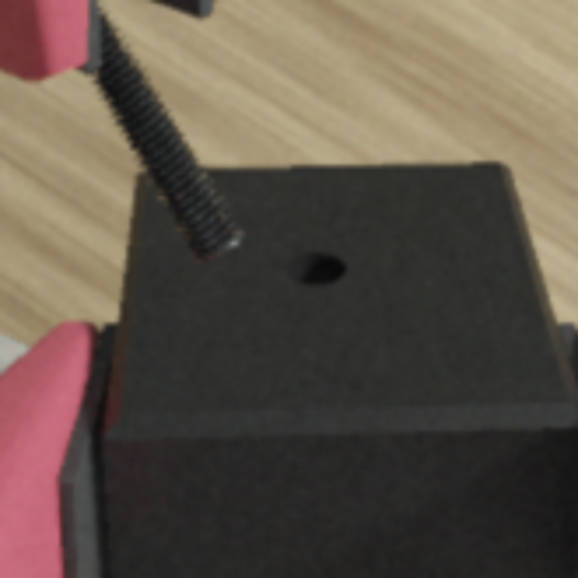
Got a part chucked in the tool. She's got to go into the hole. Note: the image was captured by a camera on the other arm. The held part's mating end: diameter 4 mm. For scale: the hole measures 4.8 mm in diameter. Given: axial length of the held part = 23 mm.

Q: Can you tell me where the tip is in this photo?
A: (221, 248)

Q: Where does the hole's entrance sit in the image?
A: (316, 268)

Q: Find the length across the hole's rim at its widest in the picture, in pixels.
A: 60

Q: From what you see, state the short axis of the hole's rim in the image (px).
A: 33

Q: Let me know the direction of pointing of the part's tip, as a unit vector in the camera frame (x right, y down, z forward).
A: [0.50, 0.86, 0.09]

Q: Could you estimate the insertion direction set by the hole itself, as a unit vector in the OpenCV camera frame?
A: [-0.01, 0.92, 0.40]

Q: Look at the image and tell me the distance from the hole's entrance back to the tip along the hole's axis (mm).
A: 10.1

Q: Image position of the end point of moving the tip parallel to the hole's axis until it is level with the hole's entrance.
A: (224, 368)

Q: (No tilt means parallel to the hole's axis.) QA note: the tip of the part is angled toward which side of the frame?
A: Right

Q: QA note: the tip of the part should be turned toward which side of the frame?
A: Left

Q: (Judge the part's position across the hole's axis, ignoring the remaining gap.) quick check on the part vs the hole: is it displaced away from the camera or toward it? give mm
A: toward the camera, 13.0 mm

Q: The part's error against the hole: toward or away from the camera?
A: Toward

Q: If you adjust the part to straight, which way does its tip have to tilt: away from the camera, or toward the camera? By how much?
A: Away from the camera, 19 degrees

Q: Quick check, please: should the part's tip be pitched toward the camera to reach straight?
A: No

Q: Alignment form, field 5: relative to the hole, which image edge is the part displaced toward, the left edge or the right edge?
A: Left edge

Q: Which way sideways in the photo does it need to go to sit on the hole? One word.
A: right
